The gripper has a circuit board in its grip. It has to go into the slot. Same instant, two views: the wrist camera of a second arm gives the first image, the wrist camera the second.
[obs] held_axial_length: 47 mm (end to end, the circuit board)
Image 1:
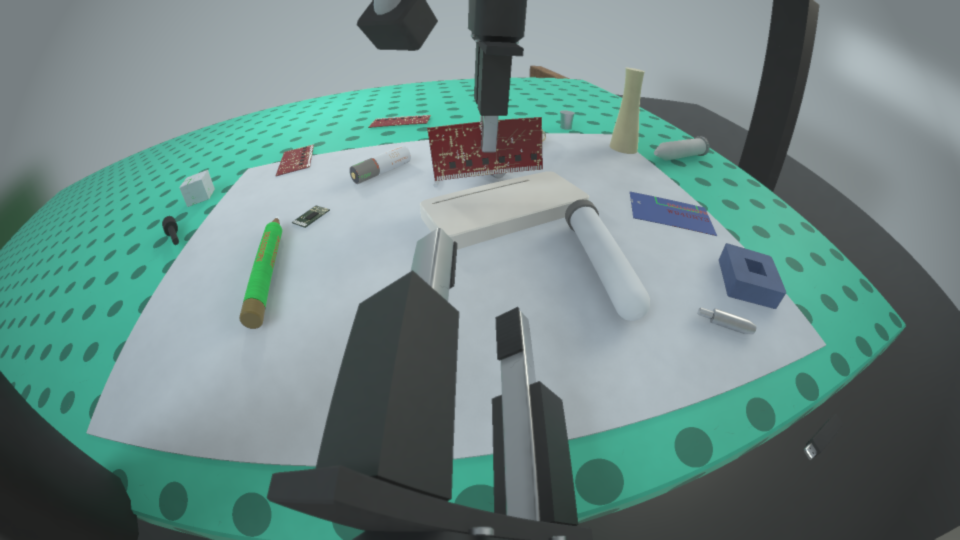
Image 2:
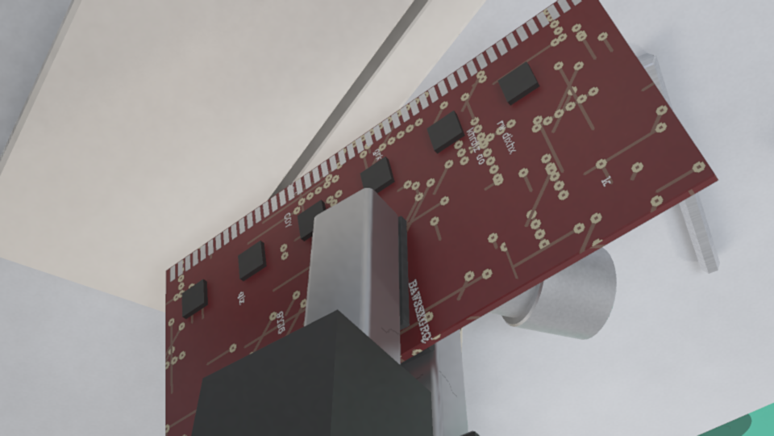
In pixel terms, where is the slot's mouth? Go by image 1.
[483, 190]
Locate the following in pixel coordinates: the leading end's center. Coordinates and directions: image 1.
[489, 174]
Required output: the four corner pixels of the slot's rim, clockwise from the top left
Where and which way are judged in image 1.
[434, 202], [526, 179], [527, 180], [435, 203]
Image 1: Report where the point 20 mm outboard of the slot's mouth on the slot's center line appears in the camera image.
[483, 169]
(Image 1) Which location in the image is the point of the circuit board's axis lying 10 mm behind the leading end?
[488, 163]
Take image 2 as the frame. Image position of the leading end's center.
[357, 141]
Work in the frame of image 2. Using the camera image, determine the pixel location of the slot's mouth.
[369, 72]
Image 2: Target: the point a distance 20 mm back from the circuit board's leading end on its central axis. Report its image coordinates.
[376, 219]
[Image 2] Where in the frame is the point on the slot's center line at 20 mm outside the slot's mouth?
[376, 137]
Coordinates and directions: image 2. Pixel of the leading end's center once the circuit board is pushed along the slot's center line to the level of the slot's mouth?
[353, 95]
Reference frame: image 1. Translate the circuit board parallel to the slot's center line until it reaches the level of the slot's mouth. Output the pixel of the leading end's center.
[489, 188]
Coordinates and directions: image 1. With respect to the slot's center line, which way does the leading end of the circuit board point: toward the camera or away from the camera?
Toward
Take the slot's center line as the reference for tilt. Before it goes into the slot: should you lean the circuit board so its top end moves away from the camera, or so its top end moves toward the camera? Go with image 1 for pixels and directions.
toward
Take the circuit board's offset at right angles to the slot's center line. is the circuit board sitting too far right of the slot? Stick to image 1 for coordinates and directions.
yes
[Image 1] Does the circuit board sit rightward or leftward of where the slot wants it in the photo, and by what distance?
Rightward, 5.1 mm
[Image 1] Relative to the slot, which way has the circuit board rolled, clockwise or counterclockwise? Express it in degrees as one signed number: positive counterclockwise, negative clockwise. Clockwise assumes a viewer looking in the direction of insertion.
-20
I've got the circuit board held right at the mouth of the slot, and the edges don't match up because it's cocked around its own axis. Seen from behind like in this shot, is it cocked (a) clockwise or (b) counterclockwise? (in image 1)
a
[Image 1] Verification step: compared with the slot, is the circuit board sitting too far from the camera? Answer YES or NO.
YES
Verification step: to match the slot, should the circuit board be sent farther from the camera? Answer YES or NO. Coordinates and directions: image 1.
NO
